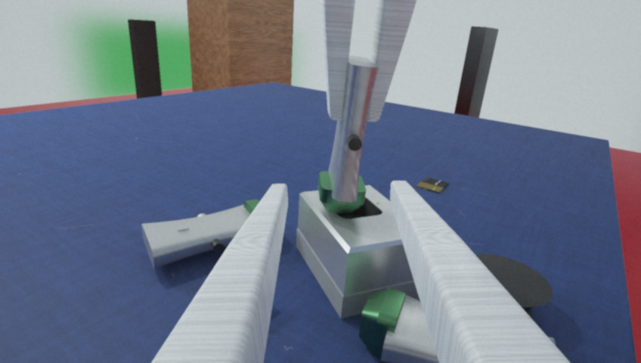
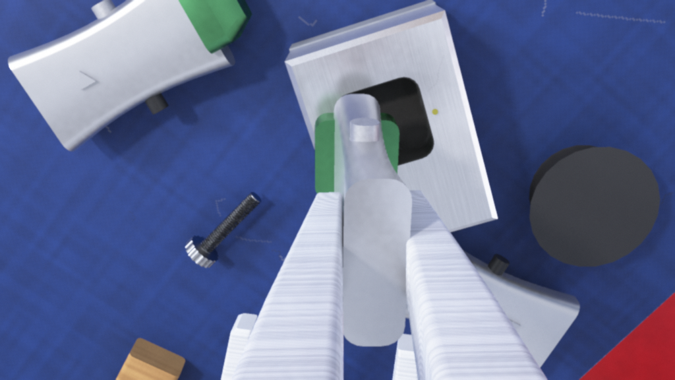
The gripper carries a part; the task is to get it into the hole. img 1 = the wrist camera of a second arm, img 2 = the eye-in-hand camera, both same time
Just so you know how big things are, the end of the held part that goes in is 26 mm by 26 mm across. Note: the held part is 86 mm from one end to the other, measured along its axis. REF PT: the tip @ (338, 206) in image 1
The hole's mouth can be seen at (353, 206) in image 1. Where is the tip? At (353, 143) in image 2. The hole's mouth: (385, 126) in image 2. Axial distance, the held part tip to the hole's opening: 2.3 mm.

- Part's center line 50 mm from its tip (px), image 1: (350, 127)
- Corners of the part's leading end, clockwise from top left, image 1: (324, 199), (349, 201), (353, 214), (326, 212)
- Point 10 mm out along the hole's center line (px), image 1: (355, 191)
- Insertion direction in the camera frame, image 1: [-0.06, 0.92, 0.38]
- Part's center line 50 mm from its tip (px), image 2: (364, 202)
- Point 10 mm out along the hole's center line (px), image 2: (386, 134)
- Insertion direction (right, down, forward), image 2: [0.01, -0.34, 0.94]
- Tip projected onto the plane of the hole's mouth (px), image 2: (353, 141)
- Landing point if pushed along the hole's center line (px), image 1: (338, 209)
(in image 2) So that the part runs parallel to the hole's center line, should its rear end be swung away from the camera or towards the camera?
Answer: Towards
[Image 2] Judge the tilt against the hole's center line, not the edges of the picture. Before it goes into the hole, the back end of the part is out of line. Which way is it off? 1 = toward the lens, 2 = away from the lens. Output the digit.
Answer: 2
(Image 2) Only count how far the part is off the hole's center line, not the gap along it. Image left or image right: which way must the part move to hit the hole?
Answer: Image right
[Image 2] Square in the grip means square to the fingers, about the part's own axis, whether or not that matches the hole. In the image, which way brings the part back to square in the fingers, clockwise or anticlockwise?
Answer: anticlockwise
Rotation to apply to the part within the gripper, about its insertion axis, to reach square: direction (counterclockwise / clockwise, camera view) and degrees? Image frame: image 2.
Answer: counterclockwise, 2°
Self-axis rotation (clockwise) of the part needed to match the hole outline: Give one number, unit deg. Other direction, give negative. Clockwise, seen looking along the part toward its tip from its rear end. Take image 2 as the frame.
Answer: -18
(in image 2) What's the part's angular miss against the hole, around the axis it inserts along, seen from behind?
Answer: 18 degrees clockwise
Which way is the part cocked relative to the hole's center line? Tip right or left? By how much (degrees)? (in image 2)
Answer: Left, 2°
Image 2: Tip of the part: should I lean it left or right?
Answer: Right.
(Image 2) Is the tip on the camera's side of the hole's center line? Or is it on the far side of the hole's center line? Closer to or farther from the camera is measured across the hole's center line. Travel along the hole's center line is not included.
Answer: Far side
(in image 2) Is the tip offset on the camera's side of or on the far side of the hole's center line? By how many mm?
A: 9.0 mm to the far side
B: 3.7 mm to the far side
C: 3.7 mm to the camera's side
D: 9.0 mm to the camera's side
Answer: B
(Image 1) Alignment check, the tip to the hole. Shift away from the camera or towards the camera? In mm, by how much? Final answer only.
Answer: Away, 7.1 mm
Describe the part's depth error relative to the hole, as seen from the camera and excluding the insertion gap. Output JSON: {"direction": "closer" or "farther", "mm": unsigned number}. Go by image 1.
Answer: {"direction": "closer", "mm": 7.1}
